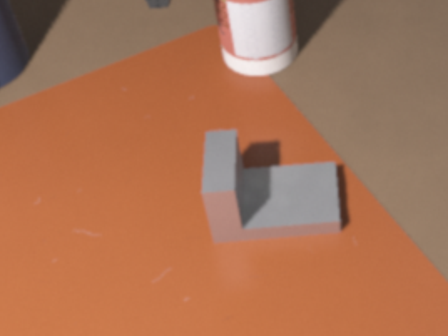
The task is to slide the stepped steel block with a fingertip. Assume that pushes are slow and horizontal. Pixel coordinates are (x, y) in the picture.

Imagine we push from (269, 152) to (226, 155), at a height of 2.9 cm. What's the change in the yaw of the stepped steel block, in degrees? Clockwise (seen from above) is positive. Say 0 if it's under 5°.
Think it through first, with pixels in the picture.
In the picture, it goes mostly left.
The center of mass is at (253, 192). Projected to the push's height, it's at (251, 179).
The push's line passes above the center of mass.
Pushing left, above the center of mass, turns it counterclockwise.
Answer: -20
